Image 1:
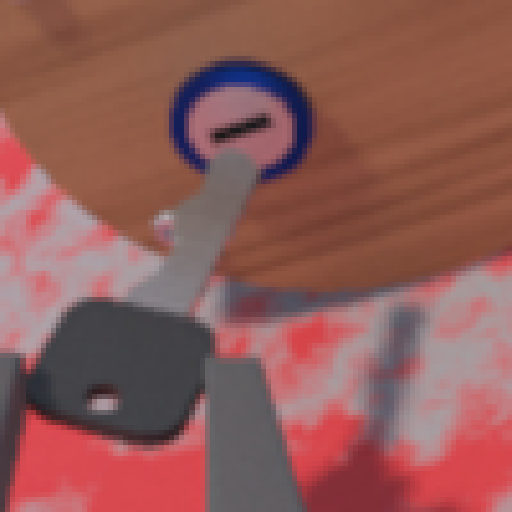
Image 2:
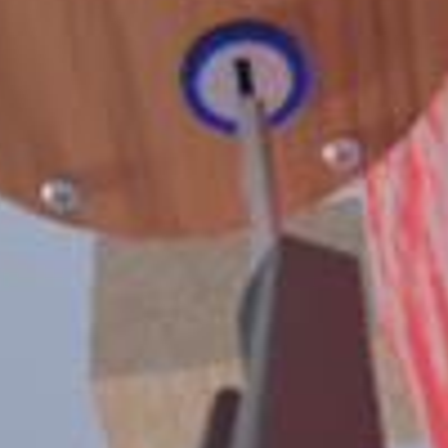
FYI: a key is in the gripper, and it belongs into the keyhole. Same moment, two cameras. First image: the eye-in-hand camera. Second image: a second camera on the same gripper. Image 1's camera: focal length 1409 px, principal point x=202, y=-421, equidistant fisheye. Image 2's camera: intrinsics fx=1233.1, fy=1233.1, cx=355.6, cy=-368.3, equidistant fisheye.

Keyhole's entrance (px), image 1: x=240, y=129
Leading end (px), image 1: x=235, y=154
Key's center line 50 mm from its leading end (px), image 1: x=96, y=417
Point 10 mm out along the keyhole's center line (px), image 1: x=234, y=171
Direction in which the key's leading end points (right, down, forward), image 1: [0.32, -0.28, 0.91]
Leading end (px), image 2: x=247, y=103
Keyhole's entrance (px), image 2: x=245, y=82
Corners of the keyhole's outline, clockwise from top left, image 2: x=232, y=59, x=249, y=56, x=257, y=105, x=240, y=108
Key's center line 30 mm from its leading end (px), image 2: x=266, y=252
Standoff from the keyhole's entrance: 6 mm
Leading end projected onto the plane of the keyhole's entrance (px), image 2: x=243, y=82
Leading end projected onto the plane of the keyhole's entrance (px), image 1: x=239, y=127
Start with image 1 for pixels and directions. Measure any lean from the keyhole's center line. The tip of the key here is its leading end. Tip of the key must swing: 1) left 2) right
1
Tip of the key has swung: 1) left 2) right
2
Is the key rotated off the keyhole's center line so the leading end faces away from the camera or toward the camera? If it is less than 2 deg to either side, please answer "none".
Toward
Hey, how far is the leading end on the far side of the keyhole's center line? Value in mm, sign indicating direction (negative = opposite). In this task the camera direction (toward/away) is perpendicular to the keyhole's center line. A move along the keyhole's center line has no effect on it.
0
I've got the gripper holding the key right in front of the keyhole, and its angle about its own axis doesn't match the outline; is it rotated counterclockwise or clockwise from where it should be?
It's rotated 26.5° clockwise from where it should be.
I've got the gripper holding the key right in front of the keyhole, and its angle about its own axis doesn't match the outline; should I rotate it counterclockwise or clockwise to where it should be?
Rotate it 26.5° counterclockwise.
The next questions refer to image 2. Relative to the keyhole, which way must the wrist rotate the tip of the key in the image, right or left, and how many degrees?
Left, 3.8 degrees
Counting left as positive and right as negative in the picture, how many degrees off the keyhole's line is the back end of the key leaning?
3.8°
